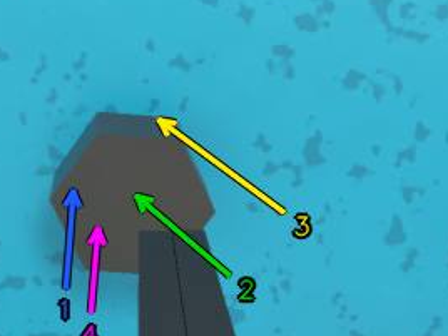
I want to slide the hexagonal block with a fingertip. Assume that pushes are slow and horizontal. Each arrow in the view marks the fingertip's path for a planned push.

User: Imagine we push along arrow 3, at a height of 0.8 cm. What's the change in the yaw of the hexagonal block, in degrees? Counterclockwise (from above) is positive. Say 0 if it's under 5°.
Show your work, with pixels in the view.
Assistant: The push goes from (283, 211) to (159, 120).
In the view, it goes mostly left.
The center of mass is at (131, 191). Projected to the push's height, it's at (130, 185).
The push's line passes above the center of mass.
Pushing left, above the center of mass, turns it counterclockwise.
Answer: 35
